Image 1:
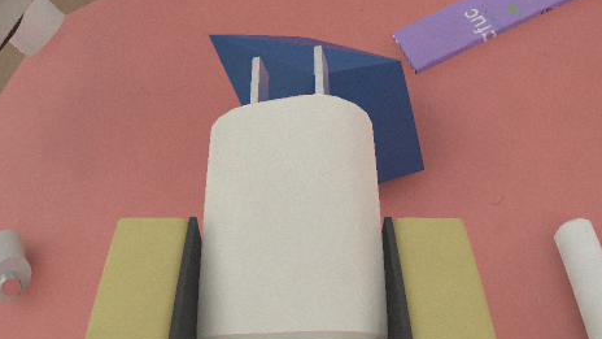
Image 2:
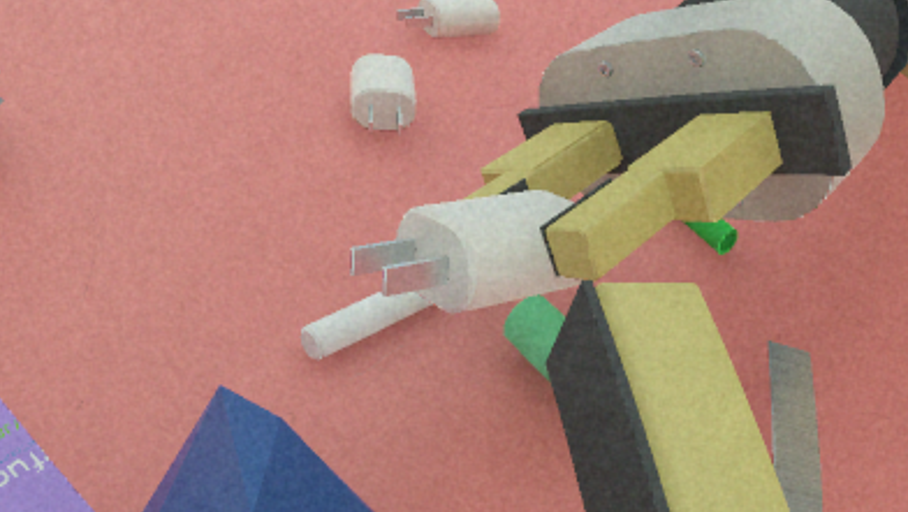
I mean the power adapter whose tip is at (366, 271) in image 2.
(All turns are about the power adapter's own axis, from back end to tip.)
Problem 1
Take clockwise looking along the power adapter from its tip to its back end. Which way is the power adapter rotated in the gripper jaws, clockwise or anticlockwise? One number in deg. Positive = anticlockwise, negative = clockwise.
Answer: -15
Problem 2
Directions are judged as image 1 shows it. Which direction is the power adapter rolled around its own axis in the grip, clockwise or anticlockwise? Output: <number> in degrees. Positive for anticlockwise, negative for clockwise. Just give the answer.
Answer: 15
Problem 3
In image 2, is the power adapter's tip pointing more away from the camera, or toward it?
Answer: toward
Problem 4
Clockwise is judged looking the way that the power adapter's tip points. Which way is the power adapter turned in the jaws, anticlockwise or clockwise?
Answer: anticlockwise
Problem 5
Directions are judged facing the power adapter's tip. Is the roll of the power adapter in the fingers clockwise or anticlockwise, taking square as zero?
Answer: clockwise
